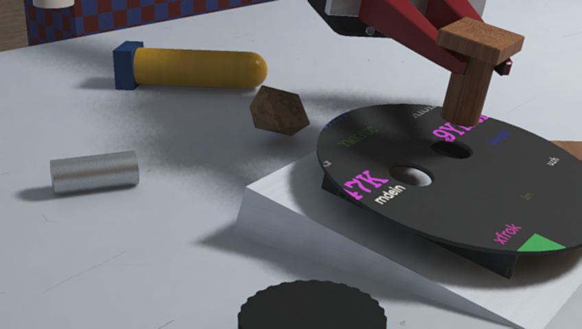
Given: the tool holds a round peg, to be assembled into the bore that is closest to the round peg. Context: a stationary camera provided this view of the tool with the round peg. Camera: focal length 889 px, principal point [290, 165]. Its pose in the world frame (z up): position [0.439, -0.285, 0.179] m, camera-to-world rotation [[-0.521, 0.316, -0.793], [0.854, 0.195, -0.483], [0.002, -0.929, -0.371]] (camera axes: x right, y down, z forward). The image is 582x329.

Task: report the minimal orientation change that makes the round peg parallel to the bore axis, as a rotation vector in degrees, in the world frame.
[0, 0, 0]

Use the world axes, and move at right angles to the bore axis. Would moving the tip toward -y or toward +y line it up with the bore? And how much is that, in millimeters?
0.0 mm

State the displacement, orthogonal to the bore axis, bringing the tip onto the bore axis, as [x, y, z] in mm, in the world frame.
[1.2, 0.0, 0.0]

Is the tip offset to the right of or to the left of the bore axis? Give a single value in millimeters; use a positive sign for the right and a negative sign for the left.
+0.4

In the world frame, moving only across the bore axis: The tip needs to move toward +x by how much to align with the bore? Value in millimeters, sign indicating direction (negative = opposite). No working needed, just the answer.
+1.2

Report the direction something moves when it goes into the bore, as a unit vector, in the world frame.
[-0.01, -0.18, -0.98]

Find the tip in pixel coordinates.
[459, 118]

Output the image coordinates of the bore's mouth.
[450, 148]

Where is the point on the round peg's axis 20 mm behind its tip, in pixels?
[470, 78]

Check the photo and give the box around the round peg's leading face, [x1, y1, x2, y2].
[440, 109, 478, 127]

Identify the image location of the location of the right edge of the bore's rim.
[470, 153]

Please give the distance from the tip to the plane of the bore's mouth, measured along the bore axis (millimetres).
15.3

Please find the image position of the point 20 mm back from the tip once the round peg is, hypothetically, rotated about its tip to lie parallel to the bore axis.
[470, 78]

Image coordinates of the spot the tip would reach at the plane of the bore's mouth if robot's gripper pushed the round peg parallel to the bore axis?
[451, 147]

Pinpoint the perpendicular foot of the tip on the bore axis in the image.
[458, 119]
